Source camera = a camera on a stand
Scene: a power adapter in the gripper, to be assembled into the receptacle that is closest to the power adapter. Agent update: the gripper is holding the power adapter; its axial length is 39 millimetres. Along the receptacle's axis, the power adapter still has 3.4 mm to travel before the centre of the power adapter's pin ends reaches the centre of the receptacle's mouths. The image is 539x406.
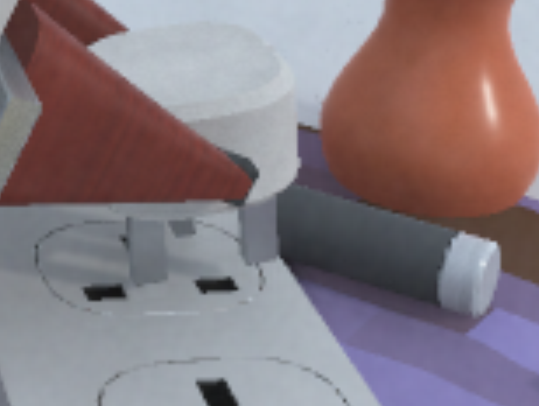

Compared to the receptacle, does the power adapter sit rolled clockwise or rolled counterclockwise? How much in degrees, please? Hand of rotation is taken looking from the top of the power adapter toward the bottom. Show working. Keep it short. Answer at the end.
Across its bottom, its midline runs from [120, 259] to [259, 233]
Matched to the receptacle, that would run from [120, 259] to [259, 233]
So it's rolled about 0°
Final answer: 0°

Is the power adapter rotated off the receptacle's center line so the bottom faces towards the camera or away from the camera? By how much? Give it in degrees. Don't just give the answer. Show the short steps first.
Bottom at [190, 246]
30 mm back along its center line: [182, 107]
If it were straight, that would be at [202, 104]
The difference has a component of 2.7 px towards the camera
At about 2.06 px/mm, that's 2.7 / 2.06 = 1.3 mm
Its top leans asin(1.3 / 30) = 2° that way, so its bottom points away from the camera
Final answer: away, 2°

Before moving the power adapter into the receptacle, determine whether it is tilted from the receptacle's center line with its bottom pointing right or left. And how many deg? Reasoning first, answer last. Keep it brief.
Bottom at [190, 246]
30 mm back along its center line: [182, 107]
If it were straight, that would be at [202, 104]
The difference has a component of 20.5 px left
At about 5.26 px/mm, that's 20.5 / 5.26 = 3.9 mm
Its top leans asin(3.9 / 30) = 7° that way, so its bottom points right
Final answer: right, 7°

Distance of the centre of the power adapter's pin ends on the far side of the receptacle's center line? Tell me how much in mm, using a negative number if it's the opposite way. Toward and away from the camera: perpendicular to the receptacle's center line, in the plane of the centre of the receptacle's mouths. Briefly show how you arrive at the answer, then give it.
Bottom at [190, 246], receptacle at [148, 264]
Gap along the axis ≈ 3.4 mm
Pushed straight in, it lands at [189, 261]
Its miss has a component of 6.7 px away from the camera
Scale that way ≈ 2.43 px/mm
Offset = 6.7 / 2.43 = 2.8 mm
Final answer: 2.8

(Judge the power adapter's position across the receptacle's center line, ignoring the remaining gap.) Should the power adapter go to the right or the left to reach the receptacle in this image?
The left

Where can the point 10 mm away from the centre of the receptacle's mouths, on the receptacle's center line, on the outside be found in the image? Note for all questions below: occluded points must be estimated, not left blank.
[151, 218]

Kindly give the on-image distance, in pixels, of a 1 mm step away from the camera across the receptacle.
2.4

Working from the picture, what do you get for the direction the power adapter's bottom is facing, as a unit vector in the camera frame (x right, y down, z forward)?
[0.07, 0.94, 0.34]

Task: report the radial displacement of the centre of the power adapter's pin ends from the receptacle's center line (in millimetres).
8.4 mm
